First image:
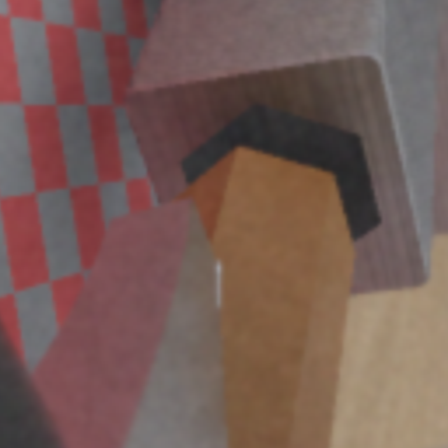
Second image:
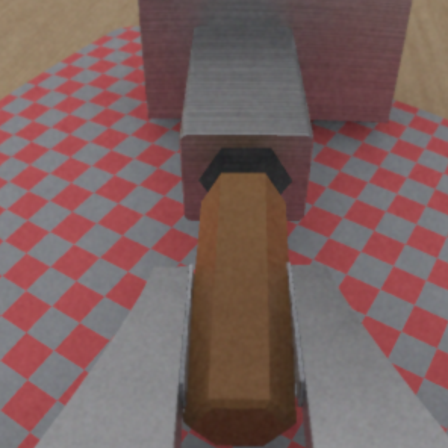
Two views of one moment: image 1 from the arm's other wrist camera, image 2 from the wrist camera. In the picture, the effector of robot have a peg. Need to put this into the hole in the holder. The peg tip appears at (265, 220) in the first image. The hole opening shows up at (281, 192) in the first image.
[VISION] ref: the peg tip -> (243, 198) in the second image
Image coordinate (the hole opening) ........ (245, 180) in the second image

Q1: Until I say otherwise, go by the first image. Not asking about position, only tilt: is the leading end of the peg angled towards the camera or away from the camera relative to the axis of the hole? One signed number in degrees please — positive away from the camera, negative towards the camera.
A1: 1
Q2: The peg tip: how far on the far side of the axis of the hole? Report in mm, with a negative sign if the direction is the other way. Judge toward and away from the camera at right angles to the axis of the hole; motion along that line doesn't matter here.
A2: -0.1
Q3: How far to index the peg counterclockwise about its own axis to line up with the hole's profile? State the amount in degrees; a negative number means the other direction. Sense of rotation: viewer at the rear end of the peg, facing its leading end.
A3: -1
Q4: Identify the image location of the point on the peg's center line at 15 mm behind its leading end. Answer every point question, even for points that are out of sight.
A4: (242, 322)
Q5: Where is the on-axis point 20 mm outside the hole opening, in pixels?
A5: (255, 329)
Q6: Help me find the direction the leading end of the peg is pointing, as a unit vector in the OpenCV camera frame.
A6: [0.14, -0.67, 0.73]
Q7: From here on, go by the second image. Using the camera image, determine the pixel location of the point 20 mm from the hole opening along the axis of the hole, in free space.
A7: (247, 247)
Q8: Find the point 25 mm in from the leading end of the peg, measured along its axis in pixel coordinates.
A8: (241, 292)
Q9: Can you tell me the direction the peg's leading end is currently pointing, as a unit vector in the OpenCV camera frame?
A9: [0.00, -0.78, 0.63]
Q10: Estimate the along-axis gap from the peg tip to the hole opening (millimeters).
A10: 5.1
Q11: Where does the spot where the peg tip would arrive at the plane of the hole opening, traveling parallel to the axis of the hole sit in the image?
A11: (243, 183)
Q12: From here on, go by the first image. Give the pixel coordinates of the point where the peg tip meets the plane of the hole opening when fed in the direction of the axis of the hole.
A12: (271, 189)
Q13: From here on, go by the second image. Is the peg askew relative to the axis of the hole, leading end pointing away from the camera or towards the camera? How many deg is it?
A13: 0°
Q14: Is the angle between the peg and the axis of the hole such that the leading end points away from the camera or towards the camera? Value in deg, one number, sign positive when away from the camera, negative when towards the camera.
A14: 0
